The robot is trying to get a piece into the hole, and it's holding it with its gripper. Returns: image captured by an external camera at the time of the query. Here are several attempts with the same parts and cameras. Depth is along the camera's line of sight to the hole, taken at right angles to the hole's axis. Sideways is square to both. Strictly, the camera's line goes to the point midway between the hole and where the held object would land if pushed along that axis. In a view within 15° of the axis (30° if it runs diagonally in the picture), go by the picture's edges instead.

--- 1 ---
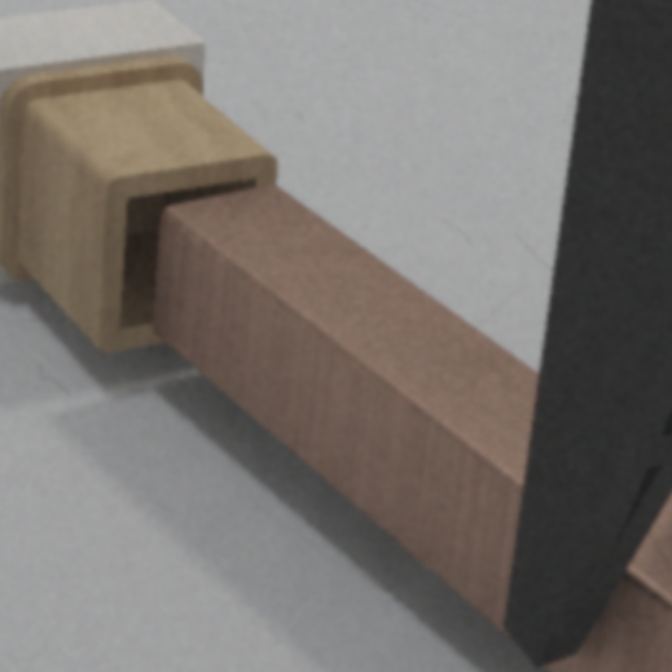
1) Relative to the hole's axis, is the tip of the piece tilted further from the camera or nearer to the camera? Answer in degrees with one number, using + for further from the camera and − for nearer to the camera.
-5
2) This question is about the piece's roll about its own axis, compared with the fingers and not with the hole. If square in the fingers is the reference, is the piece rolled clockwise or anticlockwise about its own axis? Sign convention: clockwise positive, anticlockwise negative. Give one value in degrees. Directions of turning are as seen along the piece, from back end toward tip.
0
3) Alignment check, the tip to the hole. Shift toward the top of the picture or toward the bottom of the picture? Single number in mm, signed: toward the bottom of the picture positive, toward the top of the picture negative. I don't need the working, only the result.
+1.6

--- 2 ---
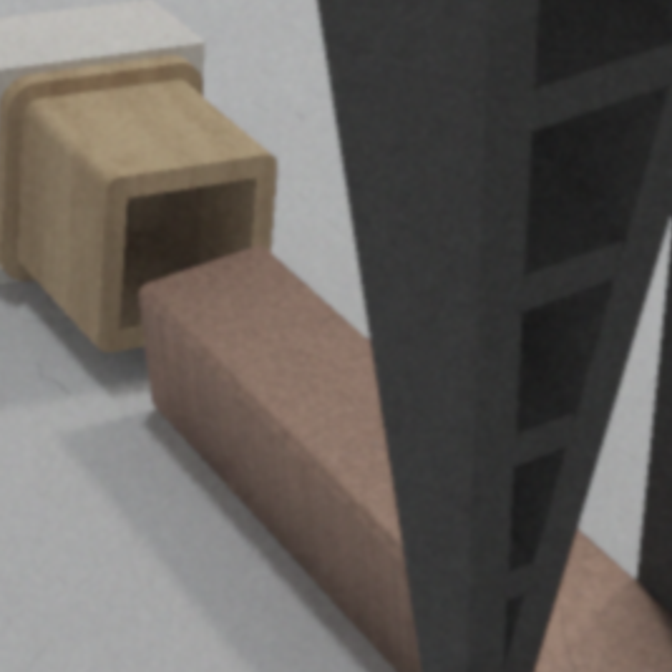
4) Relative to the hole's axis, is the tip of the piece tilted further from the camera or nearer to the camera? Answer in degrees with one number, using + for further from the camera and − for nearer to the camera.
0
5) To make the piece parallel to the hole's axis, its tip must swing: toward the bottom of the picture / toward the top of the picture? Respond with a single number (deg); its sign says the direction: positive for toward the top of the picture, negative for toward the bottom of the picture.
0
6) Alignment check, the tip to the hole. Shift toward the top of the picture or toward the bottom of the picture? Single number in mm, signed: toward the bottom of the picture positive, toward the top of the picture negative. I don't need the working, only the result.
-3.9

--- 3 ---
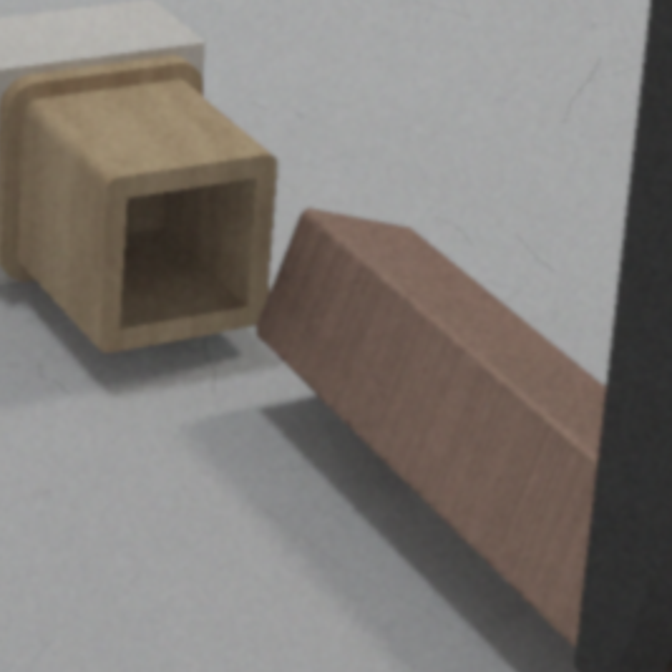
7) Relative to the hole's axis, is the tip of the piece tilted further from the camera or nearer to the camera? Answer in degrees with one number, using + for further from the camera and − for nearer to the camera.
0
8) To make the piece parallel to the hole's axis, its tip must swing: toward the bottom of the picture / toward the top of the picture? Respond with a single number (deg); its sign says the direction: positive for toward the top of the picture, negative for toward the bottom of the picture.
0
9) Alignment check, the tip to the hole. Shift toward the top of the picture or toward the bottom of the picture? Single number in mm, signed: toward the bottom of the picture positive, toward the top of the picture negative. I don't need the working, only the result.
+8.2

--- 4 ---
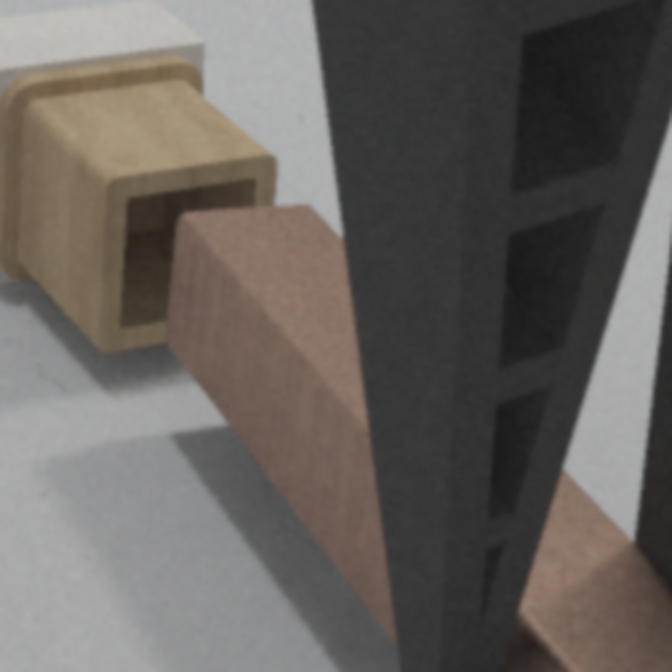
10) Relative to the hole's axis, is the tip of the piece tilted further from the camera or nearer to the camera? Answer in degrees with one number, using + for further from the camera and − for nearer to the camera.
+3
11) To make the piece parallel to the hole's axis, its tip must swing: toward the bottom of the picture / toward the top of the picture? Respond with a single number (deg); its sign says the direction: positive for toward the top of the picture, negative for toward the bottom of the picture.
-4
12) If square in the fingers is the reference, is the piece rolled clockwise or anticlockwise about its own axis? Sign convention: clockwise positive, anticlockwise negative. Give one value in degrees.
+11
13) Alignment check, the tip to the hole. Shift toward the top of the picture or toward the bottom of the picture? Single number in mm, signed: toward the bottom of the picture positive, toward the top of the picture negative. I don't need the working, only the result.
+2.0

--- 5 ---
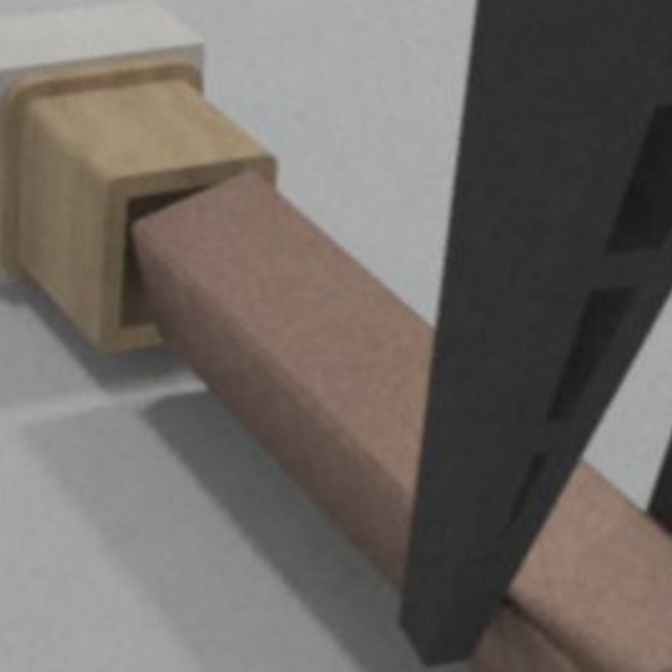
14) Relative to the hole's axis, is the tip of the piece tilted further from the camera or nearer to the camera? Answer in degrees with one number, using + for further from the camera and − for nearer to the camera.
+1
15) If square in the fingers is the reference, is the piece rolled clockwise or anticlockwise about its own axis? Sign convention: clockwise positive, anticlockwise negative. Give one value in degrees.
-20
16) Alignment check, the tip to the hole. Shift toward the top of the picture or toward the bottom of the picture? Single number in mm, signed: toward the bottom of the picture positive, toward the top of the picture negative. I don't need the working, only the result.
+1.3

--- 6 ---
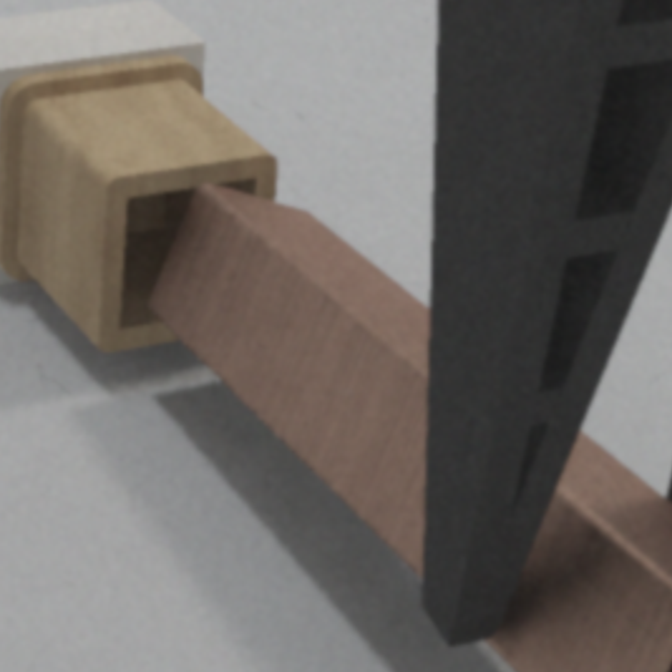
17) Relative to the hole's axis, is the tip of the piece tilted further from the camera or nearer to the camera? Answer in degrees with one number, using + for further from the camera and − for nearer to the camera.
+3
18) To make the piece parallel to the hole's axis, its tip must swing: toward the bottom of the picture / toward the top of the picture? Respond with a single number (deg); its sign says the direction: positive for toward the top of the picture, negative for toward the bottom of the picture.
+1
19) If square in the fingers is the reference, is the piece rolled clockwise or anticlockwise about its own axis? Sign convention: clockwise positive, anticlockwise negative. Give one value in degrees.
+22
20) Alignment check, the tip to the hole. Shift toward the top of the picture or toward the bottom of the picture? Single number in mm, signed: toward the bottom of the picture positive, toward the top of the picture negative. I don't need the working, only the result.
+2.5

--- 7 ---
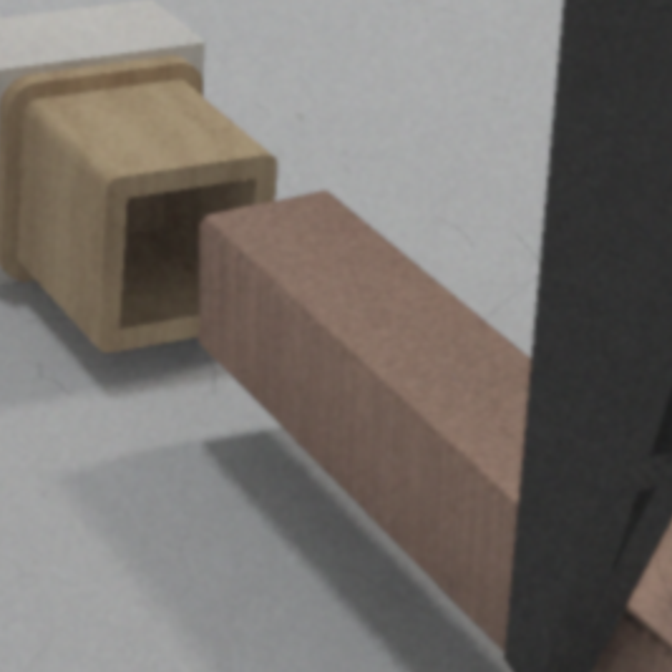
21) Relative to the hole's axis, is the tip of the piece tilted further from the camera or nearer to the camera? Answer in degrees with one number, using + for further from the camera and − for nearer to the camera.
0
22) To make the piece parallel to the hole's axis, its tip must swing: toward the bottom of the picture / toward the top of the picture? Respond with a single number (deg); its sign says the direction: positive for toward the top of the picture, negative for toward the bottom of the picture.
0
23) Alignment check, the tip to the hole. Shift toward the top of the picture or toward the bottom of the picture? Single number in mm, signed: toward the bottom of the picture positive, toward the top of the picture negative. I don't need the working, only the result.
+4.3

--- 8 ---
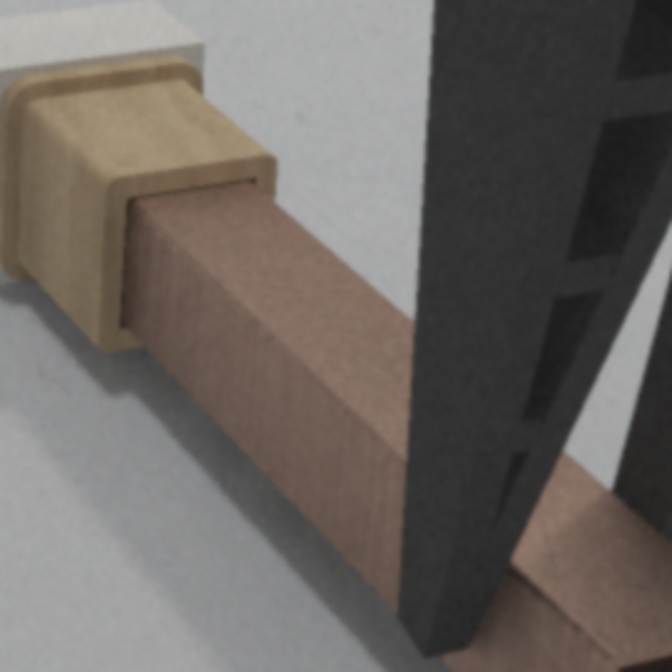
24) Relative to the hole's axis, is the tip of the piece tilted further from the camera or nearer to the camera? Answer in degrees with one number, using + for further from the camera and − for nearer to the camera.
0
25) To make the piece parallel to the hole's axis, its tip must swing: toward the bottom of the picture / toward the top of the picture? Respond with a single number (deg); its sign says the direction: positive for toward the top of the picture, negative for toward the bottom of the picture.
0
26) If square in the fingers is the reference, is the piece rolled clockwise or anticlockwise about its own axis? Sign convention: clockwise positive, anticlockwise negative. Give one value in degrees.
0
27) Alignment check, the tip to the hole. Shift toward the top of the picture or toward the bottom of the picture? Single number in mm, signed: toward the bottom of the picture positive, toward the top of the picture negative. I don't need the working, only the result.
0.0
